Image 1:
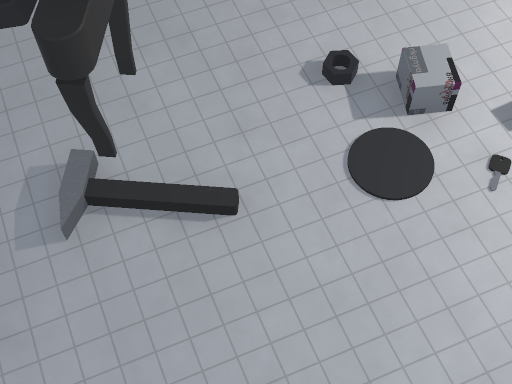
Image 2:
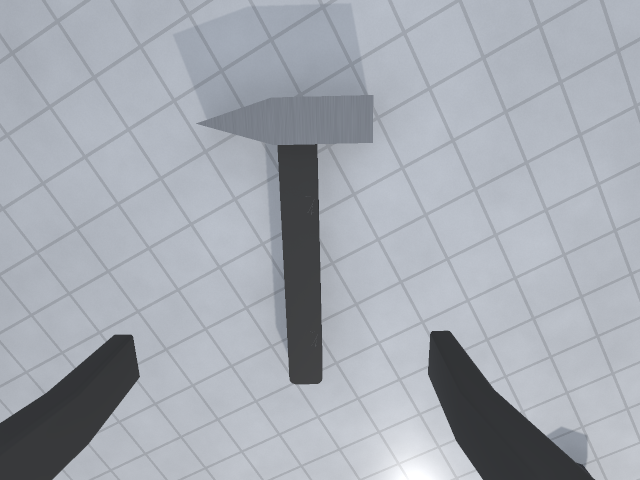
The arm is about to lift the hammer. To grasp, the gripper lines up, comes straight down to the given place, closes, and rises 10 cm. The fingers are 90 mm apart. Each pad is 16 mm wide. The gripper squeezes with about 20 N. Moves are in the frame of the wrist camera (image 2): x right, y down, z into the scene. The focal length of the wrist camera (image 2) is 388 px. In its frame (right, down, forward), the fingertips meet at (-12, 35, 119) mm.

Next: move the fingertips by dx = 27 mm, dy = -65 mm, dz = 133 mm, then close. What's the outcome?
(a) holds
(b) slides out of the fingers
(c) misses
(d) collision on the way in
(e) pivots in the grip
e

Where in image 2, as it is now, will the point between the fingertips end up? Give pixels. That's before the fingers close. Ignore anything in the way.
(343, 193)

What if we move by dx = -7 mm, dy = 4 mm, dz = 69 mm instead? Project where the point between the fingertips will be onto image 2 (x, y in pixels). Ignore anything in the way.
(281, 321)

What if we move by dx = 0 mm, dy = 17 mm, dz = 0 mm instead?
(281, 411)

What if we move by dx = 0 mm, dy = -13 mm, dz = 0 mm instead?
(281, 313)

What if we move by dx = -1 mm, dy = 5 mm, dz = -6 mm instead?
(276, 379)

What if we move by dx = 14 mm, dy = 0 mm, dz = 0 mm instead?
(327, 355)

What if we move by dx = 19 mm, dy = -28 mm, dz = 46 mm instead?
(337, 258)

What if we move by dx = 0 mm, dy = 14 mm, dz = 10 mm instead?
(284, 388)

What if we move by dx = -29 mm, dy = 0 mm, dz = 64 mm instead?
(233, 315)
